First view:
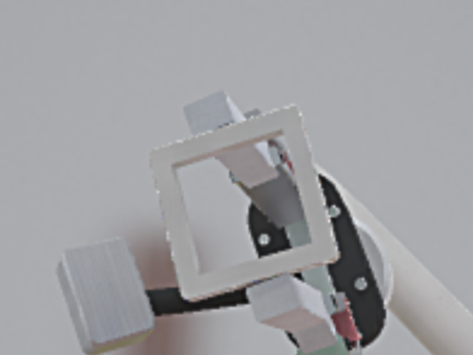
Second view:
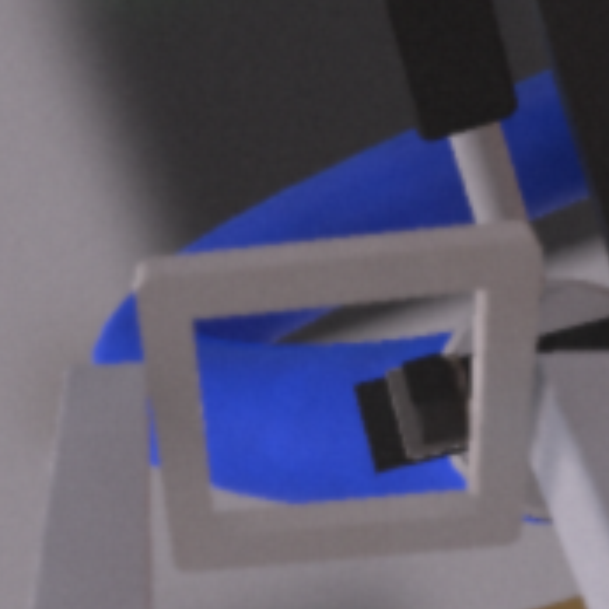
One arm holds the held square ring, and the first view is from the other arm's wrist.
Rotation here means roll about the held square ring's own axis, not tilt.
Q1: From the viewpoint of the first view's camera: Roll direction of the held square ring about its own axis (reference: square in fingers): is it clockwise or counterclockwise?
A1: Clockwise
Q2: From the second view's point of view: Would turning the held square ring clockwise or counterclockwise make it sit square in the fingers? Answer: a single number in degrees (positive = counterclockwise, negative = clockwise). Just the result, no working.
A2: -5
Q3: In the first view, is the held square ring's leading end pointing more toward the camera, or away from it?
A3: Toward
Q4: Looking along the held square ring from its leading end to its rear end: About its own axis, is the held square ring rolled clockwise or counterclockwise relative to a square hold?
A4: Clockwise
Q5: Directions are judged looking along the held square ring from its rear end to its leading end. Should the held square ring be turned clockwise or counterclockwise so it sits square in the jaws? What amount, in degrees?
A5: Clockwise, 5 degrees
